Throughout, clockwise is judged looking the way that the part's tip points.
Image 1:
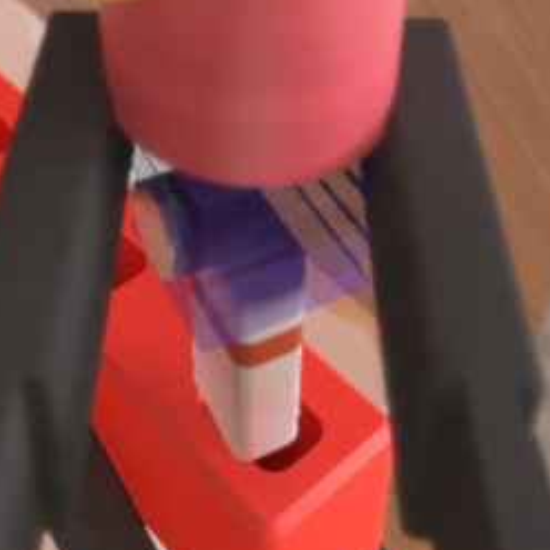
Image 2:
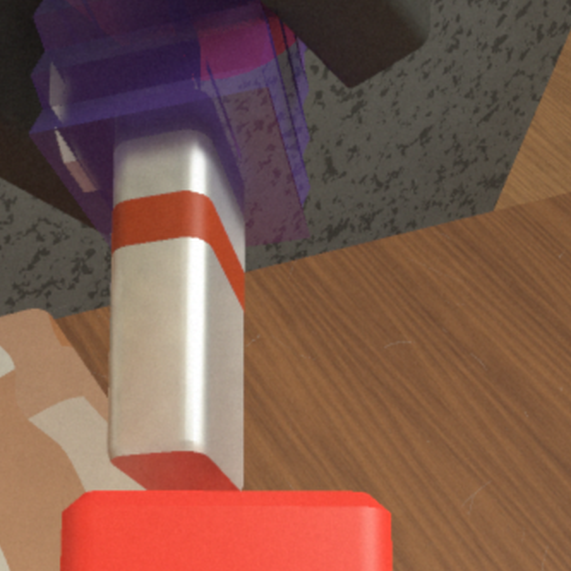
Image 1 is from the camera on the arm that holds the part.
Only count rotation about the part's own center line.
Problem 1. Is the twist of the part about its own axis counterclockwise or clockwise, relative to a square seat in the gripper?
Counterclockwise
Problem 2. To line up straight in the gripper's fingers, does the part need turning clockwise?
Yes
